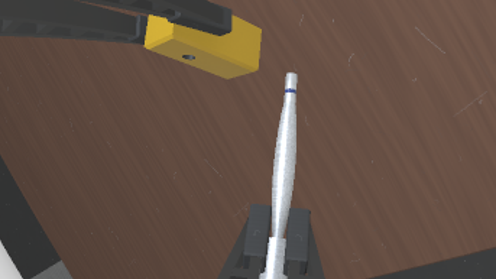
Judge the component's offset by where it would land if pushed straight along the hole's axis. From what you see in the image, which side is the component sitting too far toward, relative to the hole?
The right
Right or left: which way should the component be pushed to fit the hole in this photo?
It should be pushed to the left.
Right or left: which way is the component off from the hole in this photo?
It's off to the right.
